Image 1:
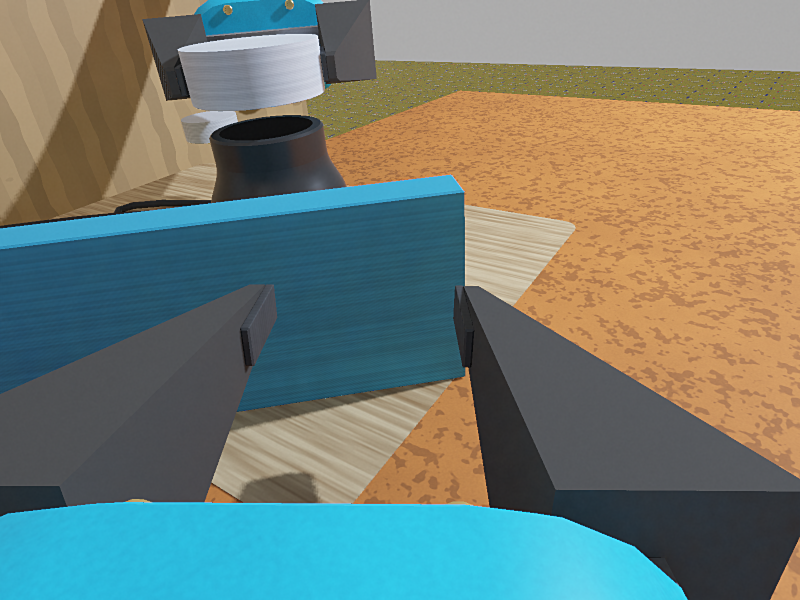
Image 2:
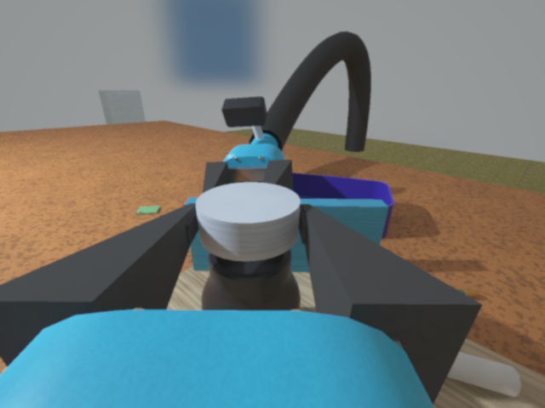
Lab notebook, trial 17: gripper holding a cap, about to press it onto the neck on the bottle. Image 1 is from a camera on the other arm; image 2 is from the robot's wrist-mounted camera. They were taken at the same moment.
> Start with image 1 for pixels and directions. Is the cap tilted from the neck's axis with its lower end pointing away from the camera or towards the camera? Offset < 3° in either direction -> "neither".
neither
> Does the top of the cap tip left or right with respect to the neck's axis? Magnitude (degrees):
right, 0.1°
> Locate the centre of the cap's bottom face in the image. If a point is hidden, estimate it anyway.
(260, 96)
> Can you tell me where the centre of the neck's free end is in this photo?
(266, 127)
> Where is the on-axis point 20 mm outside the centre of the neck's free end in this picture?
(257, 80)
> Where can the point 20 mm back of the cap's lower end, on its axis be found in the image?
(250, 46)
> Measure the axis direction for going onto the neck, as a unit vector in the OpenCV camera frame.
[0.07, 0.85, 0.53]
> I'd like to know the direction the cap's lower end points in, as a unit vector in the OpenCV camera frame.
[0.07, 0.85, 0.53]
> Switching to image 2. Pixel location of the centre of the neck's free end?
(250, 251)
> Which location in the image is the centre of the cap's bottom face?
(249, 232)
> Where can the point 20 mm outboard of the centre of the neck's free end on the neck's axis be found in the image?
(249, 223)
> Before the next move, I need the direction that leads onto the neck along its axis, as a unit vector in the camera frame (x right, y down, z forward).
[0.00, 0.90, 0.43]
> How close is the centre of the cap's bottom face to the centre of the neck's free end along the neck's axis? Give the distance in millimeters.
14 mm
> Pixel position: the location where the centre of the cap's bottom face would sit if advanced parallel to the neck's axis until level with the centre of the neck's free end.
(250, 251)
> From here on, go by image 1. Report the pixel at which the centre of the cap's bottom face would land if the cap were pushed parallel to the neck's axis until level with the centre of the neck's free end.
(266, 127)
